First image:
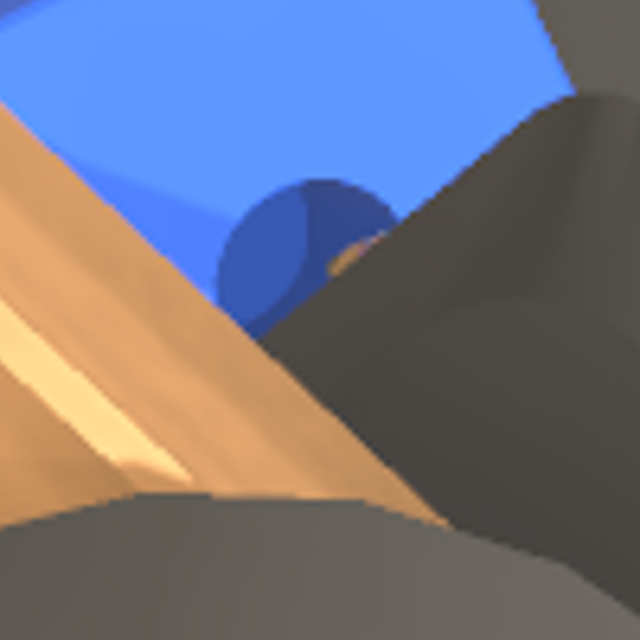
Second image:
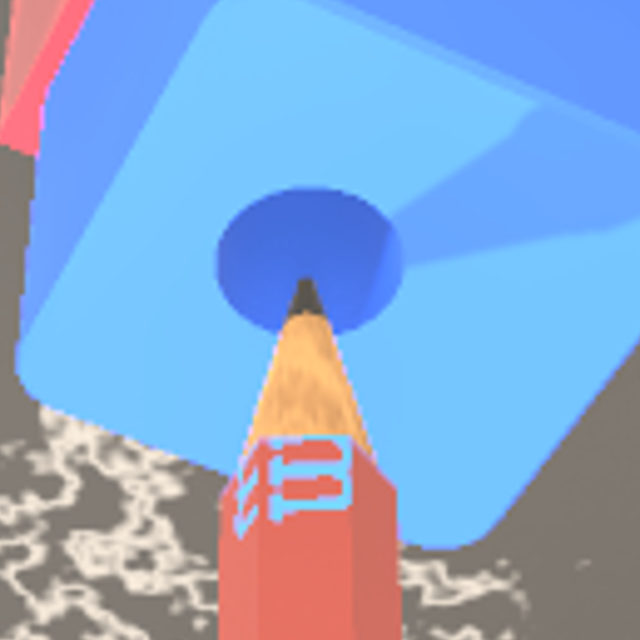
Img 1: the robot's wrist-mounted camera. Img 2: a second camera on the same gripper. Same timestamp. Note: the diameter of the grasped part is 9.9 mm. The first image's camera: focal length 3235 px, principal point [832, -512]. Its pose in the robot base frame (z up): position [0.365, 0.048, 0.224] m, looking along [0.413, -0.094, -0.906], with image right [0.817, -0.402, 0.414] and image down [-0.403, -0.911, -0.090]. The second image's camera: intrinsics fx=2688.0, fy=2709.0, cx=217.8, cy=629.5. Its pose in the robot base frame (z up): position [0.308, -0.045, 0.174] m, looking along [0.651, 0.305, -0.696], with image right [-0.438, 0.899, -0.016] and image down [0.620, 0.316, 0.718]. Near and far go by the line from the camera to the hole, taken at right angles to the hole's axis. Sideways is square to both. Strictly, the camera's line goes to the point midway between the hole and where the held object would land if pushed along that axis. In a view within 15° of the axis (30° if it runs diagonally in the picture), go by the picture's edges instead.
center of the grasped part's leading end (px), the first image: [334, 267]
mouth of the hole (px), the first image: [316, 283]
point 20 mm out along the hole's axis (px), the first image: [425, 337]
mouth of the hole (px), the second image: [309, 264]
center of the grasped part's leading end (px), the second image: [306, 283]
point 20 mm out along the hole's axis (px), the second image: [312, 493]
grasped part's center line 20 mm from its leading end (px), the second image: [308, 524]
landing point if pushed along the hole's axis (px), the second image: [306, 281]
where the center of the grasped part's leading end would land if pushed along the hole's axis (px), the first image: [333, 266]

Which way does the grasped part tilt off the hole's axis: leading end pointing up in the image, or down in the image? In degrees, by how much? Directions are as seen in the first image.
down, 2.7°

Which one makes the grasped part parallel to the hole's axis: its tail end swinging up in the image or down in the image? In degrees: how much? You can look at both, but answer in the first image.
down, 2.7°

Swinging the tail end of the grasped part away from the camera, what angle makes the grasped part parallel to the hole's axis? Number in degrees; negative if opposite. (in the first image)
-0.4

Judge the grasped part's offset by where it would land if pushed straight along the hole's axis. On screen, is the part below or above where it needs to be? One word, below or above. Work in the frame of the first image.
above

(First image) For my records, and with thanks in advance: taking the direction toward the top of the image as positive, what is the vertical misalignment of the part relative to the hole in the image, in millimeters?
+1.2 mm
